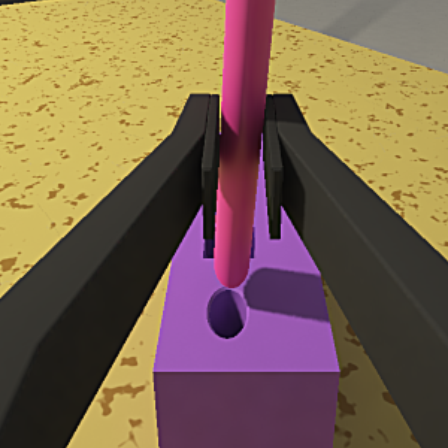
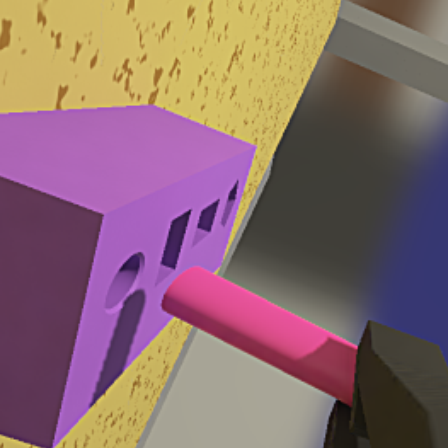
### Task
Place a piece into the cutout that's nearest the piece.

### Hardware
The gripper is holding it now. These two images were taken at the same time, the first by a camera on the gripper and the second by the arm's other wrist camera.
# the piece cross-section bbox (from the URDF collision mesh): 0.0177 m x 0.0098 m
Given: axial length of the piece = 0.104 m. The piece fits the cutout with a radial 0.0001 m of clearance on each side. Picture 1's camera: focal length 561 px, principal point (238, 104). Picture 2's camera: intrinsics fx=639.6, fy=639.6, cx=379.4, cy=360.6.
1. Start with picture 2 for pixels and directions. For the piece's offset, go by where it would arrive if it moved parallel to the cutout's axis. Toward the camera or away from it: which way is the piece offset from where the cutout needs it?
Away
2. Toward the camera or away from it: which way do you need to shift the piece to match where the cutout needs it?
Toward
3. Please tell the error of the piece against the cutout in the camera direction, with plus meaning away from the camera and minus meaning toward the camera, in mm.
+9.1 mm
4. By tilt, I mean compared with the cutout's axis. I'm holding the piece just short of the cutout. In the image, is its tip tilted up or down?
Up
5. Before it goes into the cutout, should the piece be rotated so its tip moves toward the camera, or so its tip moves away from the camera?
It should be rotated so its tip moves toward the camera.
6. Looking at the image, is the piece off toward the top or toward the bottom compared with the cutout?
It's off toward the top of the image.
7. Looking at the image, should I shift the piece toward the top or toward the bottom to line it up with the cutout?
Shift it toward the bottom of the image.
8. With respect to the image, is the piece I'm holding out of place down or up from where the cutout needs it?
up
